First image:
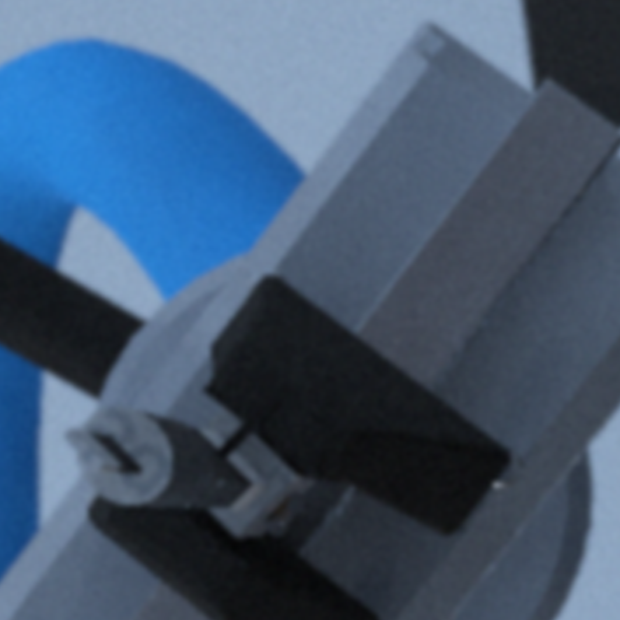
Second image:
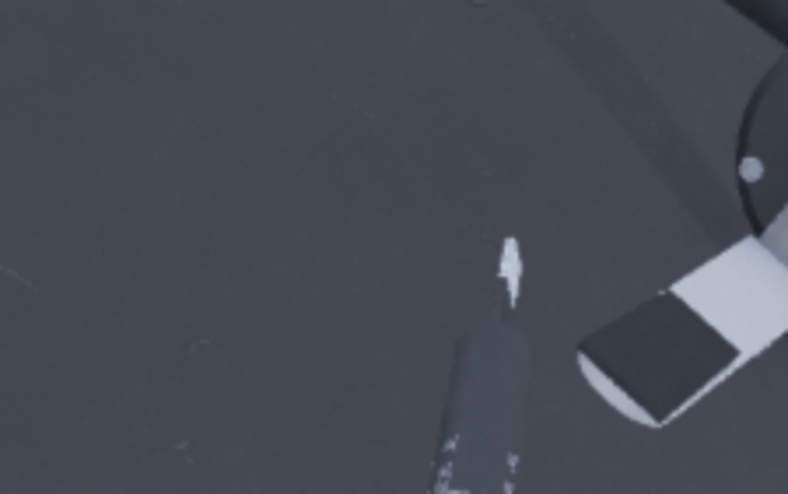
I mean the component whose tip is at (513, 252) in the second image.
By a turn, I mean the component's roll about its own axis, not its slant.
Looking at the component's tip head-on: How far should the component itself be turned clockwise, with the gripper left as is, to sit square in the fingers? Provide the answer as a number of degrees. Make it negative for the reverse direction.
-7
